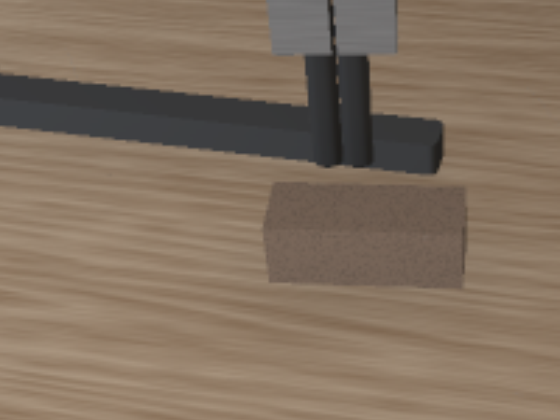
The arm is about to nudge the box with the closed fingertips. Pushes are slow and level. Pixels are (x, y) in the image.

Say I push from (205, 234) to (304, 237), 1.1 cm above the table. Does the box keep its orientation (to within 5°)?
Yes.
